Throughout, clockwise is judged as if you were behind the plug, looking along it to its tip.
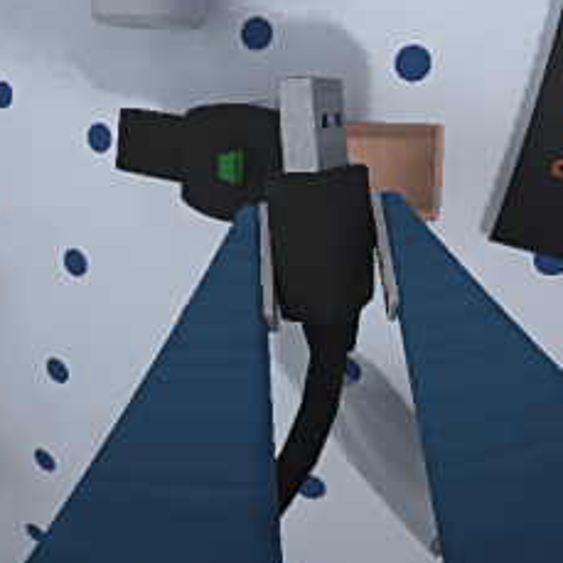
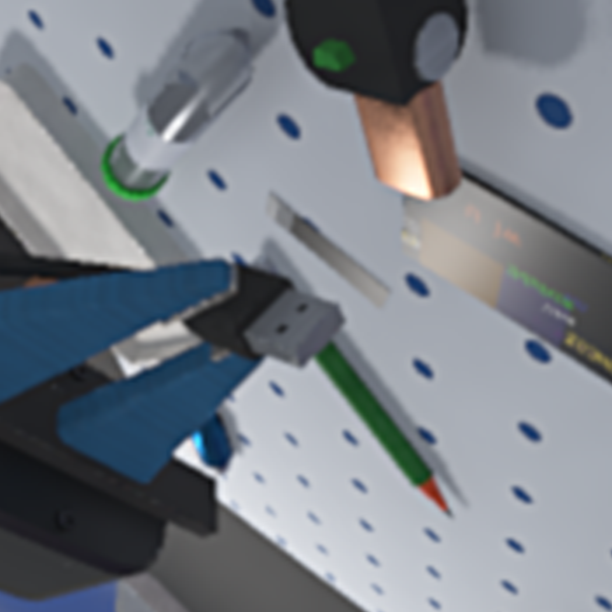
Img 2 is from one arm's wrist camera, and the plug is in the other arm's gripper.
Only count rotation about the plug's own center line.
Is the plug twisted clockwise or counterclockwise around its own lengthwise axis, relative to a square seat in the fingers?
Counterclockwise
